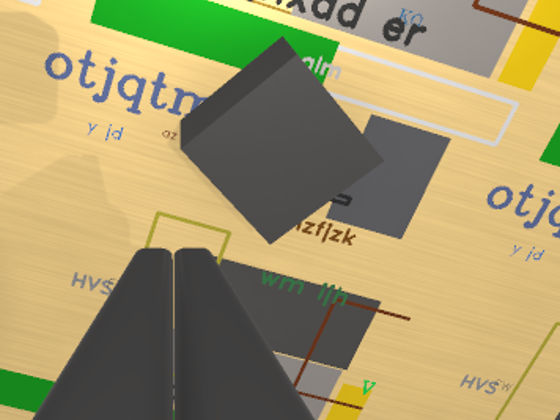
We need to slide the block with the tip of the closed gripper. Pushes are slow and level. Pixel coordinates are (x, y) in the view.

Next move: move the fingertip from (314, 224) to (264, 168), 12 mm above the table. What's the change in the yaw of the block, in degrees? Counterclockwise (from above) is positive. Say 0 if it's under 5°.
-27
